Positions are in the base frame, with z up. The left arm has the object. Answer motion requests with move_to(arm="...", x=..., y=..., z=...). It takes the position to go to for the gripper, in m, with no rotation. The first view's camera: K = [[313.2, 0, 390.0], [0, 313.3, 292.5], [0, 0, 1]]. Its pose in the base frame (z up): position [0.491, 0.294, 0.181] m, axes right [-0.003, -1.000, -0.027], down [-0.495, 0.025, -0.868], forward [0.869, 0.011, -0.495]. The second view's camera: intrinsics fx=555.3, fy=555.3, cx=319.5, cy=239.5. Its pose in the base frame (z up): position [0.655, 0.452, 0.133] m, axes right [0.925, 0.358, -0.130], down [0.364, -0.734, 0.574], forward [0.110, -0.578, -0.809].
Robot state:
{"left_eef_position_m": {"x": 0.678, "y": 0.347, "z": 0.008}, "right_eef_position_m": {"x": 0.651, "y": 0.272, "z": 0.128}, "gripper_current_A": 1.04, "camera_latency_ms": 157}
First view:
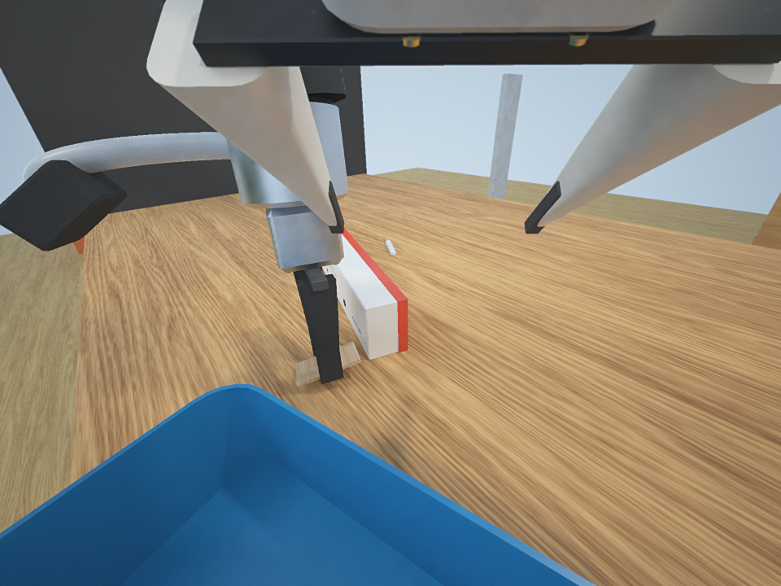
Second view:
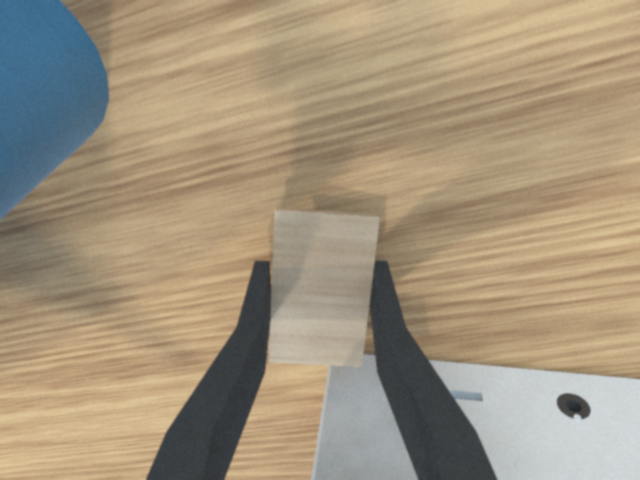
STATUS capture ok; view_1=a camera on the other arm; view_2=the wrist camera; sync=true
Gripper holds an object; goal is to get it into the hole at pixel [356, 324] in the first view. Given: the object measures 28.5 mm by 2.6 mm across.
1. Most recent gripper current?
1.04 A
